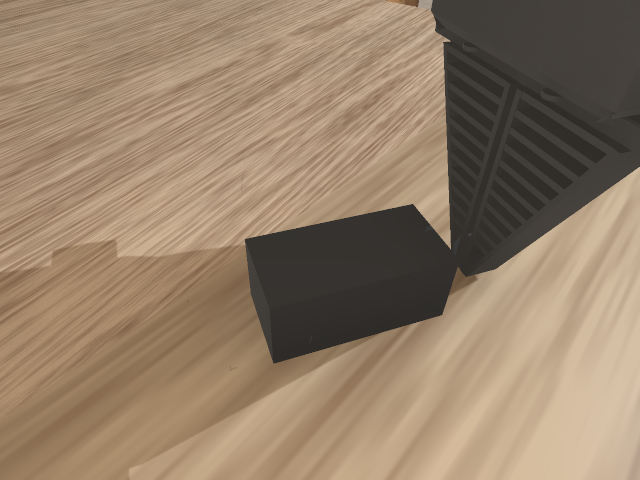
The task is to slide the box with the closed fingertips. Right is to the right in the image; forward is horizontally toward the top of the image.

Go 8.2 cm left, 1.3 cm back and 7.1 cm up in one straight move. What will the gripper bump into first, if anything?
The box
